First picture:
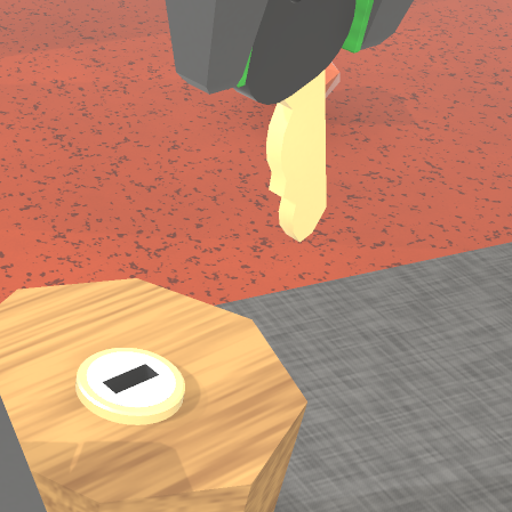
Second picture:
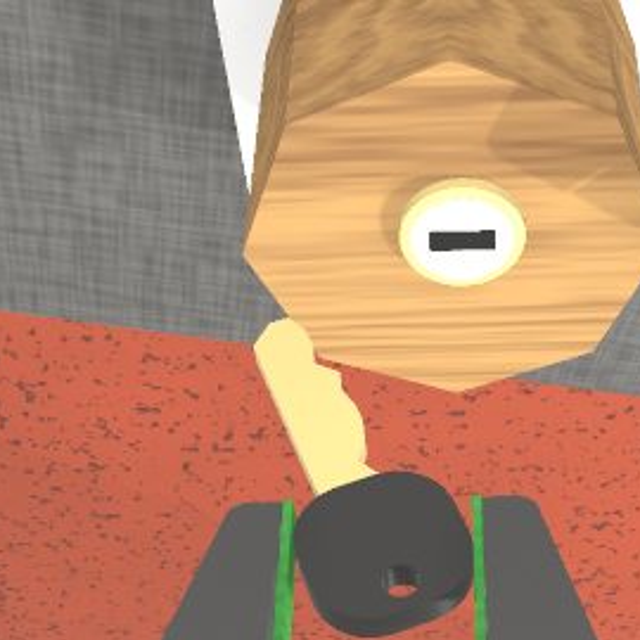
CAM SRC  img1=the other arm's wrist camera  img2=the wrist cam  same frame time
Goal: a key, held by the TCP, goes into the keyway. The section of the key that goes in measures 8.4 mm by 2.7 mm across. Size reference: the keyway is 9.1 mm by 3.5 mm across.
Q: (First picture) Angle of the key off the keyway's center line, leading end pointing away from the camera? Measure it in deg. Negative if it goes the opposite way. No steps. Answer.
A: 17
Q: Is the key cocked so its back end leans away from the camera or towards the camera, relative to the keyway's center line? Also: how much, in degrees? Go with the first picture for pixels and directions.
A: Towards, 17°
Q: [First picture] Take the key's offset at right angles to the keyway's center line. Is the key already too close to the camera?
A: No
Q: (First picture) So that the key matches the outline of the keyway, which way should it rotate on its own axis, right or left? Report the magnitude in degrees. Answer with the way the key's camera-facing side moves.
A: 0°
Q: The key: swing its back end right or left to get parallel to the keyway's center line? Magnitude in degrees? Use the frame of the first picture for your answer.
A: Right, 13°
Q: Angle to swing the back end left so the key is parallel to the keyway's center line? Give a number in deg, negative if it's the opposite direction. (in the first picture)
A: -13
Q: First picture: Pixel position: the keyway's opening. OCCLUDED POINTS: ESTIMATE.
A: (130, 378)
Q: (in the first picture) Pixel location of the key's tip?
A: (299, 233)
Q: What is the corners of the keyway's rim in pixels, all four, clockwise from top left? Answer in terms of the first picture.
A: (101, 382), (145, 363), (159, 375), (115, 394)
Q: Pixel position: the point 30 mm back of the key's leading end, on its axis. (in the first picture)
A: (292, 67)
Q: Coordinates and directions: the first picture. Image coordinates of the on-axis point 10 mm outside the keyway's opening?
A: (138, 328)
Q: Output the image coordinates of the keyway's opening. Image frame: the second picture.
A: (462, 240)
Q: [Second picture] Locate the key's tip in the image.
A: (280, 328)
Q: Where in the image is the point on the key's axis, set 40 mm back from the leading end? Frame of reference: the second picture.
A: (394, 574)
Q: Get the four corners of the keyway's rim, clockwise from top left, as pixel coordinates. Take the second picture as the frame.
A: (428, 231), (495, 229), (495, 249), (429, 251)
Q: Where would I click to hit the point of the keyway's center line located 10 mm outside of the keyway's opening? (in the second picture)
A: (463, 291)
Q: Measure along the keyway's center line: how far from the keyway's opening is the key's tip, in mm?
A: 23.8 mm
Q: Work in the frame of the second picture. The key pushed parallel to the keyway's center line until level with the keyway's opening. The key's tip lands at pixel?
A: (291, 200)
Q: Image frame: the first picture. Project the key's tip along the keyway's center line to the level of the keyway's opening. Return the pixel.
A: (266, 358)
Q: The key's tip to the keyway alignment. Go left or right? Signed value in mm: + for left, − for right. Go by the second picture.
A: -23.3
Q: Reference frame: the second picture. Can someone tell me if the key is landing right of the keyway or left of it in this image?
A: It's landing left of it.
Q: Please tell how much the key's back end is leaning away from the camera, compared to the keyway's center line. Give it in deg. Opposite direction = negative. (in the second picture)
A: -3
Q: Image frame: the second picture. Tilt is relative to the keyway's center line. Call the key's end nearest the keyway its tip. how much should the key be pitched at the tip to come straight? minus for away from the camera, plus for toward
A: +3°
